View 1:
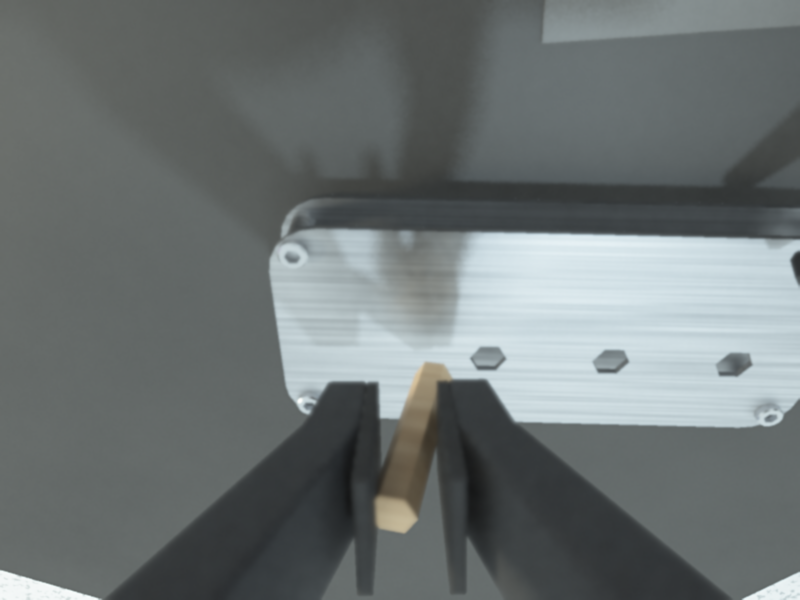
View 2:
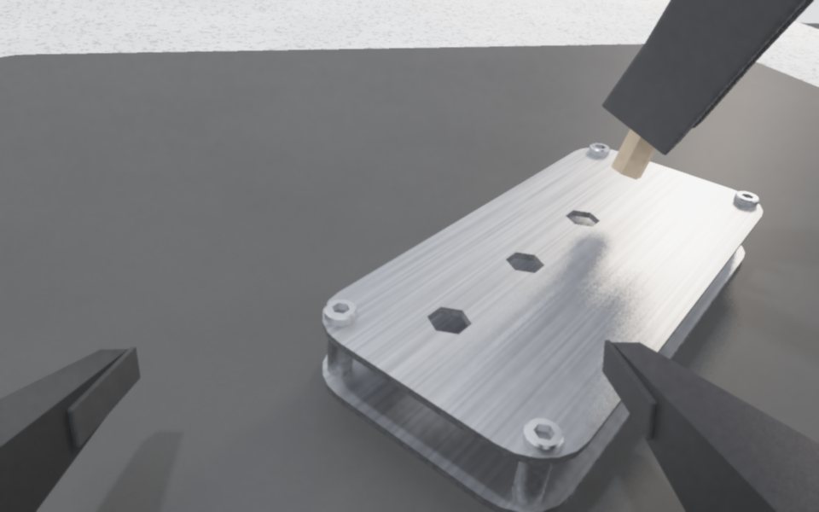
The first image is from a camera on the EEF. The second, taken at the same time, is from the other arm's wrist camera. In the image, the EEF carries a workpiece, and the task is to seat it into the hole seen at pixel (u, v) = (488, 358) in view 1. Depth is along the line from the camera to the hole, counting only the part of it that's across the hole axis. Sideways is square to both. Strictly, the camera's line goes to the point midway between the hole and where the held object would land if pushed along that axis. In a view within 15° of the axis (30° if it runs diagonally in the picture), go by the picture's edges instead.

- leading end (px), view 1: (434, 376)
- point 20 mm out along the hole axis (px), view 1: (497, 426)
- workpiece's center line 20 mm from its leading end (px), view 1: (415, 438)
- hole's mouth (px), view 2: (582, 218)
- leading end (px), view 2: (625, 172)
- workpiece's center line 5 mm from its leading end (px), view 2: (635, 154)
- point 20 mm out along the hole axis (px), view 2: (602, 142)
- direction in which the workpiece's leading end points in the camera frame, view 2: [-0.31, 0.82, 0.47]
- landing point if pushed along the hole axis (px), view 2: (616, 205)
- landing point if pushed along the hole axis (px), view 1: (433, 346)
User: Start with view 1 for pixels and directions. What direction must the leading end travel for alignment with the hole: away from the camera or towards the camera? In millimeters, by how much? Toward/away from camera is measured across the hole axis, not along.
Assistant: 5 mm away
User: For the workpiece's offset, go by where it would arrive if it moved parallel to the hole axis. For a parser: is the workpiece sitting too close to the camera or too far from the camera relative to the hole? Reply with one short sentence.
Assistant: It is too close to the camera.
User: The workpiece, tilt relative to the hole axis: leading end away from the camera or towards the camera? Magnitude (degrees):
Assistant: 10.2 degrees away
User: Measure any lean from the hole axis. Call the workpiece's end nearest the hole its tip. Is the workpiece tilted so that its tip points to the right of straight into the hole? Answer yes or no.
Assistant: yes
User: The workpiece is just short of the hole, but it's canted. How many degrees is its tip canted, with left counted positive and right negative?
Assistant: -10.3°
